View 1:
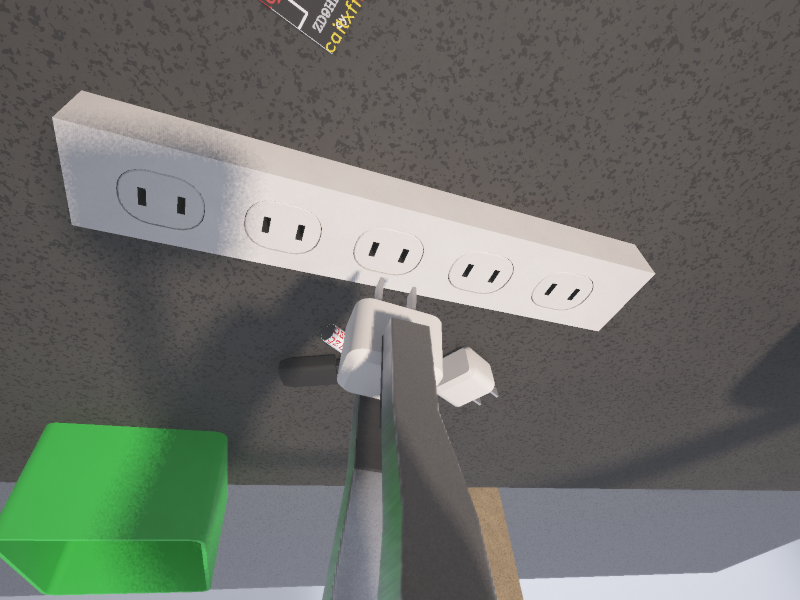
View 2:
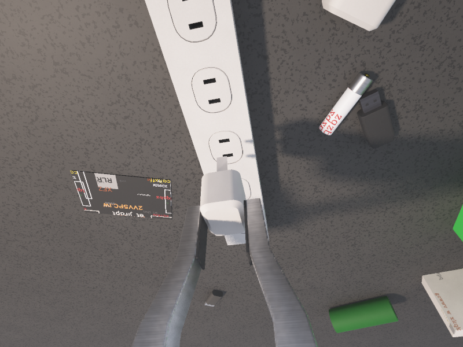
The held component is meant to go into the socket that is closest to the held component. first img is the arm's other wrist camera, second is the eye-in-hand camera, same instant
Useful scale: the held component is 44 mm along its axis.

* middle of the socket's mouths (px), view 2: (226, 148)
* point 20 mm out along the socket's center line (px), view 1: (391, 286)
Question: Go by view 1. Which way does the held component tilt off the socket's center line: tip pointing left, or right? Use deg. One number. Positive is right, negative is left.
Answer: 7
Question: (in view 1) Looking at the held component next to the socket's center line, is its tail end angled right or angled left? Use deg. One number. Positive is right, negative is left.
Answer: -7
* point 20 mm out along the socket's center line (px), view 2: (225, 165)
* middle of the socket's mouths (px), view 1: (388, 252)
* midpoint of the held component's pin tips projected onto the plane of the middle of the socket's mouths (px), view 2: (225, 146)
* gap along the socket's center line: 20.3 mm
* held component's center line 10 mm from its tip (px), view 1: (394, 306)
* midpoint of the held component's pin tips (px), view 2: (224, 164)
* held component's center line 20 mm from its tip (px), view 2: (224, 188)
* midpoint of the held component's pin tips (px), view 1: (396, 287)
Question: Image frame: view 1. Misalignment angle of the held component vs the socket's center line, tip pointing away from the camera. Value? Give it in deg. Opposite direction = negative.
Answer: 1
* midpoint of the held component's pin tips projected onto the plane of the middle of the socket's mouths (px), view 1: (392, 252)
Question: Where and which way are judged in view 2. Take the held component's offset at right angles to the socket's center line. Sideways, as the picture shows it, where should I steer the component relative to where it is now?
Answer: Further right
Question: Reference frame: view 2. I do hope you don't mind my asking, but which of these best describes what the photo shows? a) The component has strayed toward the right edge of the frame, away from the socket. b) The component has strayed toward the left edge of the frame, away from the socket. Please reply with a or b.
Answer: b
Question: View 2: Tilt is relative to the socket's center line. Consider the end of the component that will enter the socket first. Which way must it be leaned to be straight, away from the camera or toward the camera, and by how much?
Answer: Away from the camera, 6°
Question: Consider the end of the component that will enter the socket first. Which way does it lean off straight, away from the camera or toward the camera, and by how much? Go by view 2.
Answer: Toward the camera, 6°
